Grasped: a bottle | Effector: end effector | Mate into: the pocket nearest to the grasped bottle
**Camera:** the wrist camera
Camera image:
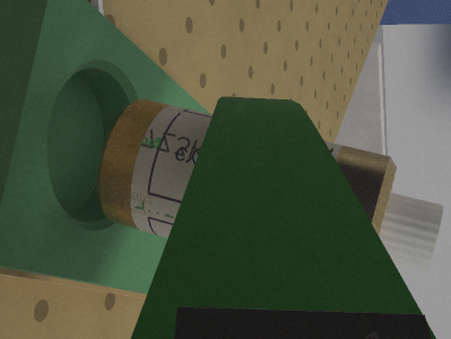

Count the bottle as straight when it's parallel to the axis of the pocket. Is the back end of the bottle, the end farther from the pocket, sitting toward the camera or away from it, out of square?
Away from it
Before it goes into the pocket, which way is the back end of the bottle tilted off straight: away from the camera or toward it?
The back end is tilted 7° away from the camera.
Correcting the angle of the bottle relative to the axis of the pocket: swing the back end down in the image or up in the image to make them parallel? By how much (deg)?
Up, 10 degrees
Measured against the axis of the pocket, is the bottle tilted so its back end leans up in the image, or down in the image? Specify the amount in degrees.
Down, 10 degrees
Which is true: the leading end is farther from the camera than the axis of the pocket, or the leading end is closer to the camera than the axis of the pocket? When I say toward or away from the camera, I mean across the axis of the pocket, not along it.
Closer
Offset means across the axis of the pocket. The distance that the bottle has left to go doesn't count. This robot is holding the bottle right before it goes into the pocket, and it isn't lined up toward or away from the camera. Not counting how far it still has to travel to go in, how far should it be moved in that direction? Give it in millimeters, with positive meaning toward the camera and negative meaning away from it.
-4.1 mm
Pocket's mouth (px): [102, 146]
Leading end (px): [124, 159]
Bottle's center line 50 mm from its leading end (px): [316, 209]
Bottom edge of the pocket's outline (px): [98, 223]
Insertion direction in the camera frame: [-0.94, -0.09, 0.33]
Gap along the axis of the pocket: 9.5 mm
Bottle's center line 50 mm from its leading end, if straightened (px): [317, 173]
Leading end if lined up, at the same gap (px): [133, 148]
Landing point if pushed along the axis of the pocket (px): [92, 157]
